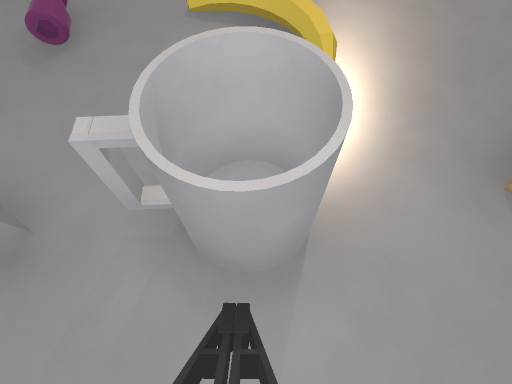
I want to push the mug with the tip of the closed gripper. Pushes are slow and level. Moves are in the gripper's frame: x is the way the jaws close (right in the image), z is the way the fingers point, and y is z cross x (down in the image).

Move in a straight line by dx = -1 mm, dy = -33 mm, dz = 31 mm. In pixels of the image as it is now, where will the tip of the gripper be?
(237, 212)

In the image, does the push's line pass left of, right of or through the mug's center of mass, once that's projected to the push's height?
Through it

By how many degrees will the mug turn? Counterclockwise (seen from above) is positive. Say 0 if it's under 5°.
0
